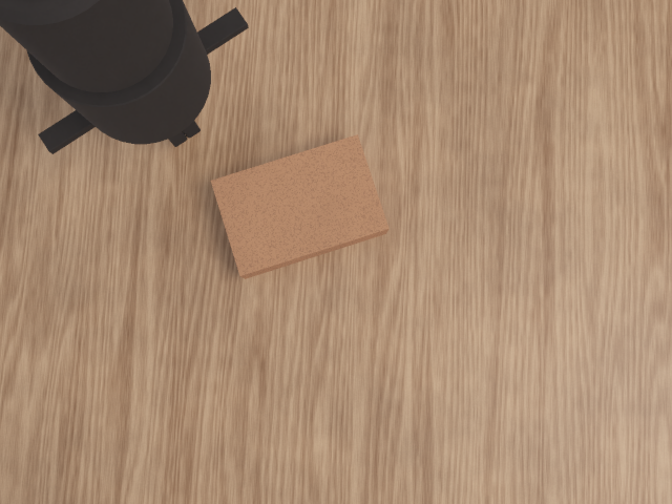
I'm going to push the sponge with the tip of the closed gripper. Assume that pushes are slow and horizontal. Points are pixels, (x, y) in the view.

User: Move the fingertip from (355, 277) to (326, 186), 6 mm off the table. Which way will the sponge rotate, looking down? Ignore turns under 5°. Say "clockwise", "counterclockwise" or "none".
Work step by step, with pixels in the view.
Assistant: In the view, it goes mostly up.
The center of mass is at (300, 207).
The push's line passes right of the center of mass.
Pushing up, right of the center of mass, turns it counterclockwise.
Answer: counterclockwise
